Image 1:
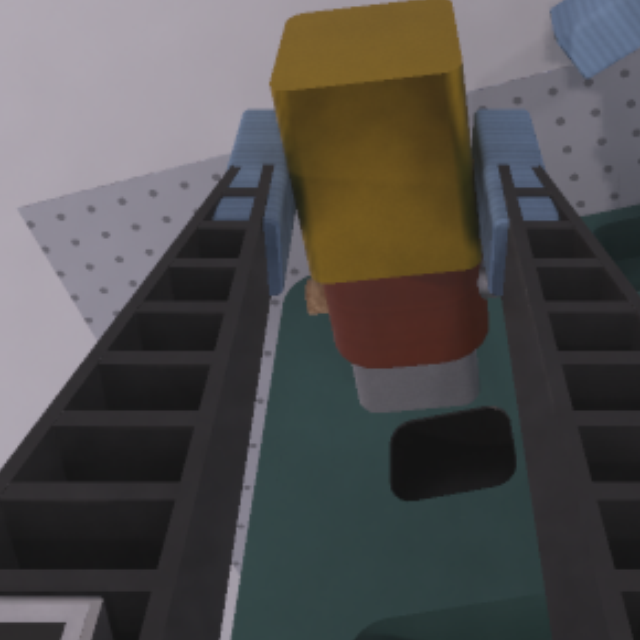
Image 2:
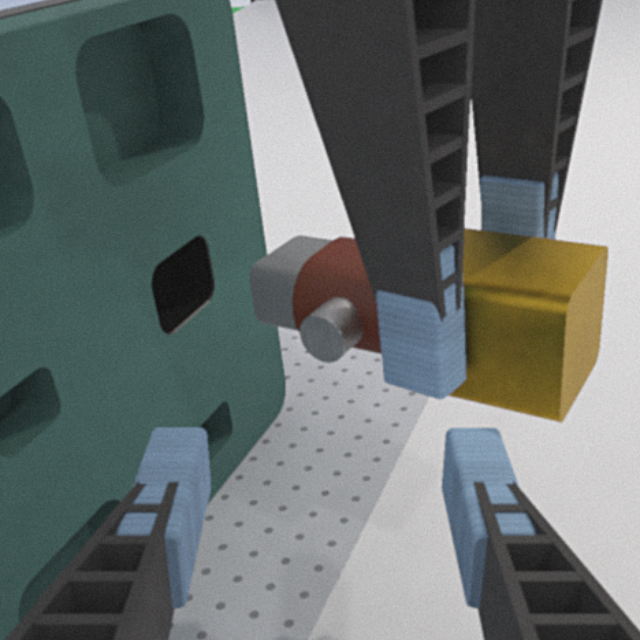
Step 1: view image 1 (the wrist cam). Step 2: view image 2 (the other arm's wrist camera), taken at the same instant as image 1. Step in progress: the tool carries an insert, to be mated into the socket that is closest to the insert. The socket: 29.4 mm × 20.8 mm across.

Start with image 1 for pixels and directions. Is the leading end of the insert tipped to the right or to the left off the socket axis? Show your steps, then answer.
Leading end at [419, 377]
50 mm back along its center line: [390, 189]
If it were straight, that would be at [355, 196]
The difference has a component of 35.5 px to the right
At about 5.22 px/mm, that's 35.5 / 5.22 = 6.8 mm
Its rear end leans asin(6.8 / 50) = 8° that way, so its leading end points to the left
So: left
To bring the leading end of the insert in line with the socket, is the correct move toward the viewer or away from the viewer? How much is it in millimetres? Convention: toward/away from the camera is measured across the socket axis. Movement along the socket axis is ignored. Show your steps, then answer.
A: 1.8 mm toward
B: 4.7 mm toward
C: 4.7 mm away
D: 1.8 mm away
Image 1: leading end at [419, 377], socket at [451, 451]
Image 2: leading end at [278, 277], socket at [185, 284]
Let g be the gap along the axis, d the offset away from image 1's camera, and s the offset to the right in image 1
s ≈ -1.2 mm
In image 1 it looks 15.6 mm out along the axis: 0.63 g + 0.78 d = 15.6
In image 2 it looks -4.3 mm across the axis (down is positive): 0.75 d + 0.67 s = -4.3
Solving: g = 30.5 mm, d = -4.7 mm
So: C
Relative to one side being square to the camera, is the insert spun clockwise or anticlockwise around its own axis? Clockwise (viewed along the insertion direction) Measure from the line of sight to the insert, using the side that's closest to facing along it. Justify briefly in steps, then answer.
Across its leading end, its midline runs from [363, 383] to [475, 372]
Square to the camera, that would run from [363, 387] to [475, 368]
So it's rolled about 5° clockwise
So: clockwise
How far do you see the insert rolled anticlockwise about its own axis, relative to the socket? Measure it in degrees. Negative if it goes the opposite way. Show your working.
Across its leading end, its midline runs from [363, 383] to [475, 372]
Matched to the socket, that would run from [363, 383] to [475, 372]
So it's rolled about 0°
So: 0
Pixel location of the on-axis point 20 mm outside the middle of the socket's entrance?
[430, 393]
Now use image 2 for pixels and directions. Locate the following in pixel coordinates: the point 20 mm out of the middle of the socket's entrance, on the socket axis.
[246, 290]
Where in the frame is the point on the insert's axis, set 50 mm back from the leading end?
[449, 308]
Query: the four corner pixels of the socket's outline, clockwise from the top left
[148, 272], [205, 231], [216, 294], [164, 340]
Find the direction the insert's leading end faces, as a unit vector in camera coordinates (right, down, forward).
[-0.85, -0.19, 0.49]
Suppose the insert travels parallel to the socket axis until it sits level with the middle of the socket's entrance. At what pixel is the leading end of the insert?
[182, 268]
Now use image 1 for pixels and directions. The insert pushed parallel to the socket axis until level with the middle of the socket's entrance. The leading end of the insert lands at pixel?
[452, 469]
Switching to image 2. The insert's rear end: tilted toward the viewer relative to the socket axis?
yes
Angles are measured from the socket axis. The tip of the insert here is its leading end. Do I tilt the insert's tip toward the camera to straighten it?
Yes.
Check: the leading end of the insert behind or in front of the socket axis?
in front
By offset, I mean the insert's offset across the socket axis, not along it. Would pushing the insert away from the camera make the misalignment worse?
No
